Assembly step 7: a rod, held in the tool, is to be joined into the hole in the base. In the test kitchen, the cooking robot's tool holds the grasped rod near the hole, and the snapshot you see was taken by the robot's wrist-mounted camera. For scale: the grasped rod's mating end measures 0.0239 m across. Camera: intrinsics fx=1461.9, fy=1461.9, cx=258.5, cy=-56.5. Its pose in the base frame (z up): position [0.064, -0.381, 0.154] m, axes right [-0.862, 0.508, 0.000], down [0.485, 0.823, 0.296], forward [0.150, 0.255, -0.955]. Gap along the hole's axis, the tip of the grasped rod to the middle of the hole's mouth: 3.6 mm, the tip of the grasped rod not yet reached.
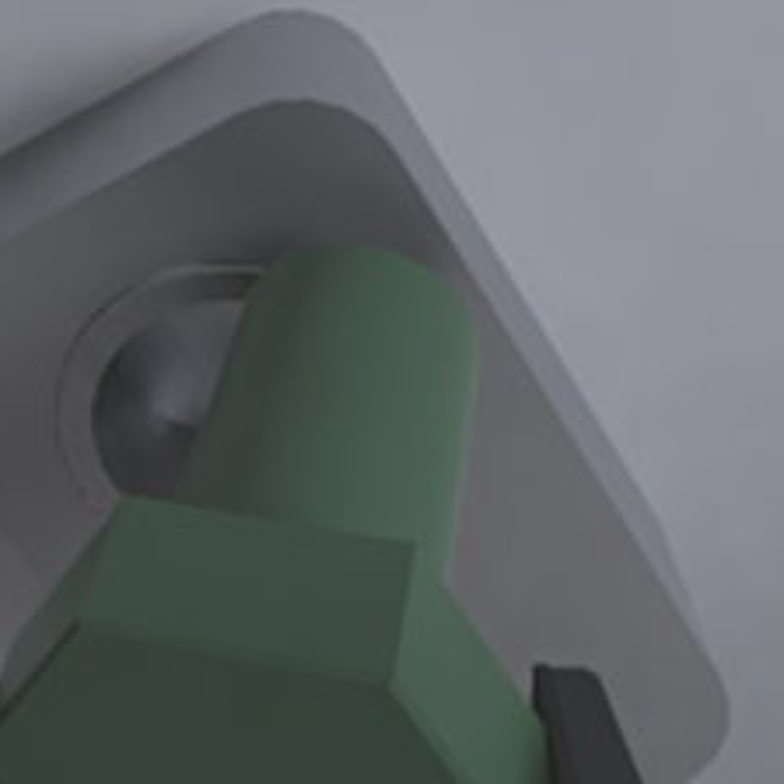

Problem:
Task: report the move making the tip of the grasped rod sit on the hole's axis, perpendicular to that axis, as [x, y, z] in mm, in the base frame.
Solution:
[17.5, 4.1, 0.0]
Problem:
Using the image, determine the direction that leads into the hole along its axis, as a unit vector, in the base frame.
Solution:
[0.00, 0.00, -1.00]
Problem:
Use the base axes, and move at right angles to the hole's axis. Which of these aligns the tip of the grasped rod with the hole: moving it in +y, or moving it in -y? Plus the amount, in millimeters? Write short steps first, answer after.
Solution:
Move right ≈ -13.5 mm, along [-0.88, 0.47, 0.00]
Move away from the camera ≈ 11.8 mm, along [0.47, 0.88, 0.00]
y: -13.5 × 0.47 + 11.8 × 0.88 = 4.0 mm
Answer: +y, 4.0 mm
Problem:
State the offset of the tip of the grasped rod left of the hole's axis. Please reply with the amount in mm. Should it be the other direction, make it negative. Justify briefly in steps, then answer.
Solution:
Leading end at x=359, y=338, hole at x=229, y=423
Gap along the axis ≈ 3.6 mm
Pushed straight in, it lands at x=357, y=319
Its miss has a component of 131.0 px right
Scale that way ≈ 9.72 px/mm
Offset = 131.0 / 9.72 = 13.5 mm
Answer: -13.5
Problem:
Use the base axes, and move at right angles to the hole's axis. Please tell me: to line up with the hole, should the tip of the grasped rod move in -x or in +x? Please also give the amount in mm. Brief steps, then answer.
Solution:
Move right ≈ -13.5 mm, along [-0.88, 0.47, 0.00]
Move away from the camera ≈ 11.8 mm, along [0.47, 0.88, 0.00]
x: -13.5 × -0.88 + 11.8 × 0.47 = 17.4 mm
Answer: +x, 17.4 mm
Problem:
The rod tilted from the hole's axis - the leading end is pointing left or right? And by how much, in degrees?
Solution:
Right, 14°
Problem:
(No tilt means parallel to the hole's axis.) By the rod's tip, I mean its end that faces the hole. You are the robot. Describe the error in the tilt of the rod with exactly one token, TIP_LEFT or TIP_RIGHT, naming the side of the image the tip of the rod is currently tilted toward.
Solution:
TIP_RIGHT
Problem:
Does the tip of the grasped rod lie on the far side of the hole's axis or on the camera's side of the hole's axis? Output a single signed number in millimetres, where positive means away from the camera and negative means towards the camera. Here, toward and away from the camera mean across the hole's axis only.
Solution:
-11.8
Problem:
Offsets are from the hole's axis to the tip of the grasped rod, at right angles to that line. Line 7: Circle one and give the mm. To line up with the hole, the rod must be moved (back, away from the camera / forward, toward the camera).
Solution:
Back, away from the camera, 11.8 mm
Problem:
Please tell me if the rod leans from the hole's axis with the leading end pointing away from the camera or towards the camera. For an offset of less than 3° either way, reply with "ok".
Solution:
Towards
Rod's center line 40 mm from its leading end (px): x=270, y=702
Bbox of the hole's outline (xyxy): [91, 301, 367, 538]
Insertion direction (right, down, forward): [0.00, -0.30, 0.96]
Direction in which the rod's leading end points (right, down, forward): [0.23, -0.46, 0.86]
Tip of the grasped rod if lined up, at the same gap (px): x=229, y=445
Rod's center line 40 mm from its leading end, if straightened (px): x=395, y=642
